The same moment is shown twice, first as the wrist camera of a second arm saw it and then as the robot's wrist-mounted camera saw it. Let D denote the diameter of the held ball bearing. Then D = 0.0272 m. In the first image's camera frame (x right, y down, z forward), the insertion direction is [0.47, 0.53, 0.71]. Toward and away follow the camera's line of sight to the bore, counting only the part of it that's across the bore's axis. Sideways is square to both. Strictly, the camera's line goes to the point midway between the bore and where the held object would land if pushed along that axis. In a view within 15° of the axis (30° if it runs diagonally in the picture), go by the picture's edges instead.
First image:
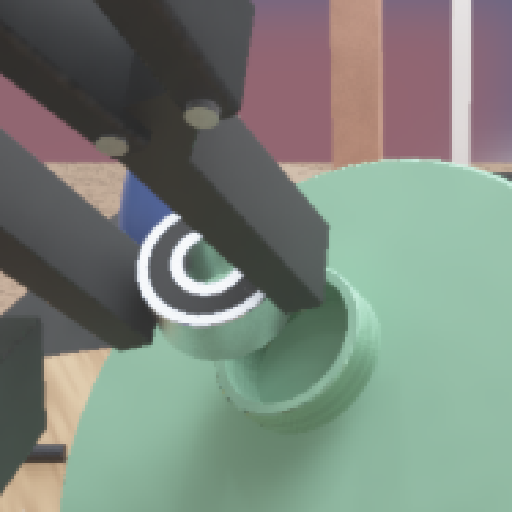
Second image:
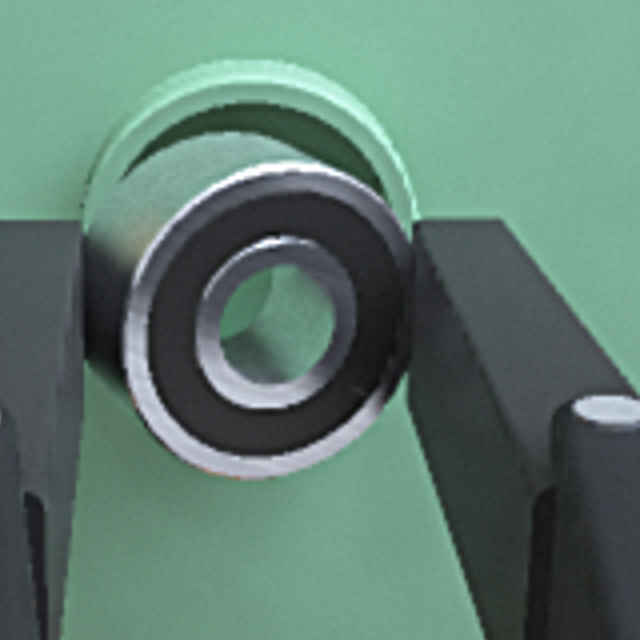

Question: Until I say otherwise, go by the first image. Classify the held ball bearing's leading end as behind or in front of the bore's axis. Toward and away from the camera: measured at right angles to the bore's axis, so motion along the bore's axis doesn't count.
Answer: behind
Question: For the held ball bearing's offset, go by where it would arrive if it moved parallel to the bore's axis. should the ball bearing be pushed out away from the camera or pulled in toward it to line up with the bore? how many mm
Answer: pulled in toward the camera, 3.3 mm
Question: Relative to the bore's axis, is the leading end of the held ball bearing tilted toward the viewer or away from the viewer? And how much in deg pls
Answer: away, 15 deg
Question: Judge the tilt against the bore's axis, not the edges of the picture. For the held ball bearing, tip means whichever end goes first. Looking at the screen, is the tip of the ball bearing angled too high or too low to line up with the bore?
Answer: Too low
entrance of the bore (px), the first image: x=284, y=337
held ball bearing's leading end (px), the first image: x=225, y=296
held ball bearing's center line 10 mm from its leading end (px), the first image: x=213, y=267
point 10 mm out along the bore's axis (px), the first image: x=258, y=313
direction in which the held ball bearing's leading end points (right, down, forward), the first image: [0.13, 0.58, 0.80]
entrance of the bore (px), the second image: x=250, y=244
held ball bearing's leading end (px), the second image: x=218, y=284
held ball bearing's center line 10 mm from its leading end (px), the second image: x=264, y=317
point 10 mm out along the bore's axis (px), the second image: x=255, y=275
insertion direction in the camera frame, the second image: [0.00, -0.18, 0.98]
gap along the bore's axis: 16.3 mm
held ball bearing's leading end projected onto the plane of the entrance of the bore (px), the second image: x=213, y=232
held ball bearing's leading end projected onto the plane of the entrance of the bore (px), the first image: x=270, y=335
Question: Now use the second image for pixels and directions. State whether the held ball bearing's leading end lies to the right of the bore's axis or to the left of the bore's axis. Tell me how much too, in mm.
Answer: left, 3.3 mm
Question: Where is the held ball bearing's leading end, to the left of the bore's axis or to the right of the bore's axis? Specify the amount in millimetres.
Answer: left, 3.3 mm
